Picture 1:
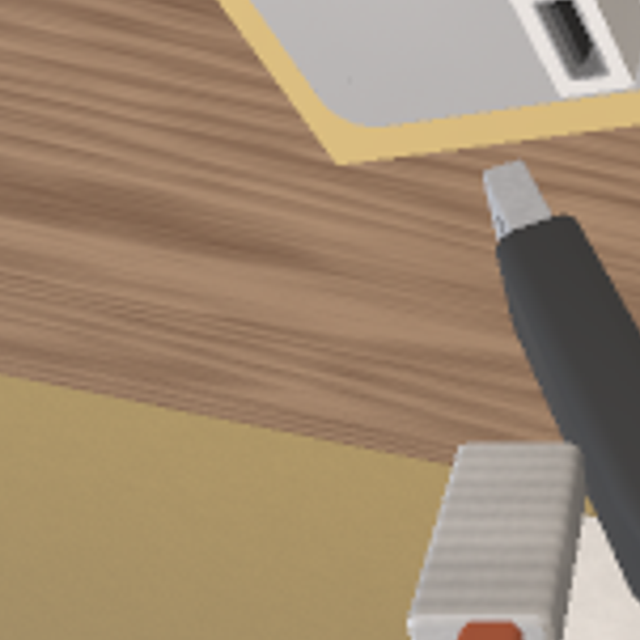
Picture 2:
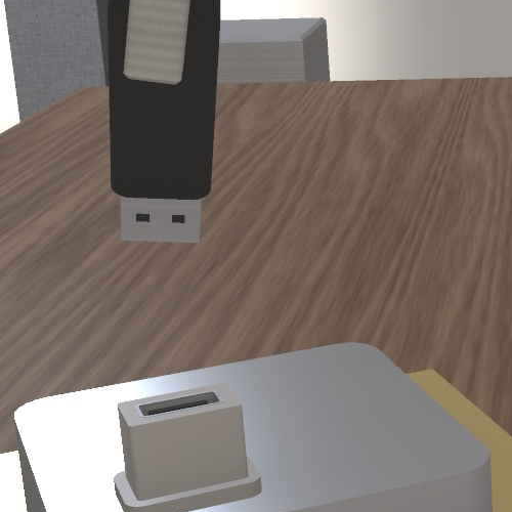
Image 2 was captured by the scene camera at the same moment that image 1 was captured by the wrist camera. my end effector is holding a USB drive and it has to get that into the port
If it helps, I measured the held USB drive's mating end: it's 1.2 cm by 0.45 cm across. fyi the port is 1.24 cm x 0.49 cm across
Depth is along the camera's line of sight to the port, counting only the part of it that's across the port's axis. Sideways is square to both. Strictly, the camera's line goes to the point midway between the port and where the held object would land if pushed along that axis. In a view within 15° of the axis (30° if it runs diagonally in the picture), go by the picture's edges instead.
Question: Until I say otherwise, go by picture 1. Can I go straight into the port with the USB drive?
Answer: No. Swing the USB drive's back end 27° to the left and 21° further from the camera, pivoting on its tip. Roll it 15° anticlockwise, as seen from its back end. Then slide it straight in.
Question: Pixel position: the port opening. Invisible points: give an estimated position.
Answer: (571, 39)
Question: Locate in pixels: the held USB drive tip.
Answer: (510, 206)
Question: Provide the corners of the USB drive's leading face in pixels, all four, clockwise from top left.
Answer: (481, 170), (522, 157), (538, 241), (500, 254)
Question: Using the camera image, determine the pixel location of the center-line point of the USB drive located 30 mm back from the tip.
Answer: (604, 393)
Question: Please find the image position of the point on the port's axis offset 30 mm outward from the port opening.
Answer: (508, 211)
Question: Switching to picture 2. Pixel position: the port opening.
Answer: (179, 403)
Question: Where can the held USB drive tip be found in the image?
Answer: (160, 232)
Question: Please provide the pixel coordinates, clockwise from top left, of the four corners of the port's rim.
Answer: (137, 406), (213, 391), (220, 401), (144, 416)
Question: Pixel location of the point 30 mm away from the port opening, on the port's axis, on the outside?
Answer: (160, 227)
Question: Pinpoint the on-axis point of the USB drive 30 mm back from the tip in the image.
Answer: (163, 91)
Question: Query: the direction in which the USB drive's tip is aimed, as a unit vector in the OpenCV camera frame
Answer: [-0.19, 0.65, 0.74]
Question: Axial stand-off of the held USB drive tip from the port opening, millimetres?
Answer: 29.2 mm
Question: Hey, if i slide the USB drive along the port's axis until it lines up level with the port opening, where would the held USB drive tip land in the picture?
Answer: (178, 404)
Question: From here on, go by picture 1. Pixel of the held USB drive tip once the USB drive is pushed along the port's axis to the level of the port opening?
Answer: (572, 40)
